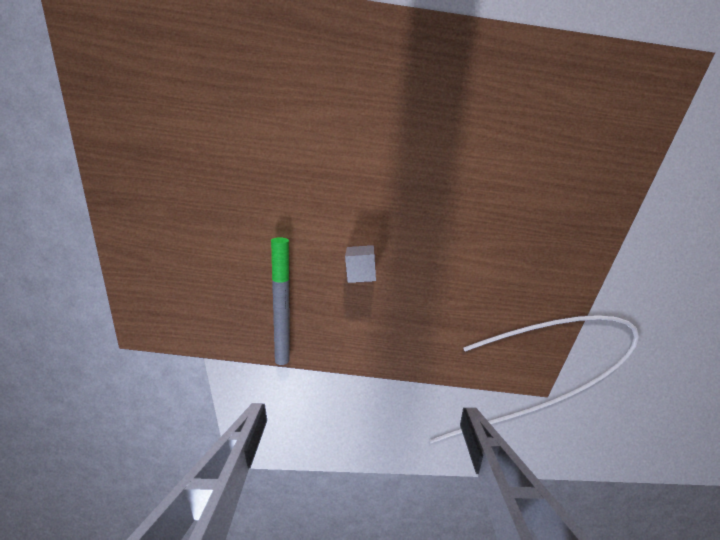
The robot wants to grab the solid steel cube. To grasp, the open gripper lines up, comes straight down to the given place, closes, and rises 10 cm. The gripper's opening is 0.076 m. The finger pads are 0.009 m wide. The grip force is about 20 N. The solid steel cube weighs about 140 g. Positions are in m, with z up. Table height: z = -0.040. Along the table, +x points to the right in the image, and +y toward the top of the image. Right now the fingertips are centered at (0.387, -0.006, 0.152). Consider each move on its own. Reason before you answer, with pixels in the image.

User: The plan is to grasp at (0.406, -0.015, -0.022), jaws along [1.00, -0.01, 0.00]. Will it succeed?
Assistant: Open fingertips: (344, 265) and (427, 266)
Their height above the table: 0.018 m
Way in: clear.
The fingers overlap it by 0.008 m from their tips.
Width at the pads: 0.025 m
Once gripped, the pads press on it head-on.
Weight: about 140 g
Center of mass: (361, 263), 0.000 m horizontally from the middle of where it's gripped
The pads can hold that.
Answer: Yes.

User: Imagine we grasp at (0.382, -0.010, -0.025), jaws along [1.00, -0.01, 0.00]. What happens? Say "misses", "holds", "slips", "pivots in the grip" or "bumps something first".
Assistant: Open fingertips: (318, 259) and (400, 260)
Their height above the table: 0.015 m
Way in: clear.
The fingers overlap it by 0.011 m from their tips.
Width at the pads: 0.026 m
Once gripped, the pads press on it about 5° from head-on.
Weight: about 140 g
Center of mass: (361, 263), 0.004 m horizontally from the middle of where it's gripped
The pads can hold that.
Answer: holds

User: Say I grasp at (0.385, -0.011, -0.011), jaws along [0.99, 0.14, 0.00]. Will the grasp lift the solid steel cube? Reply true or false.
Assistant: Open fingertips: (321, 271) and (405, 261)
Their height above the table: 0.029 m
Way in: clear.
Between the pads: nothing. They close 0.003 m short of it.
Answer: false
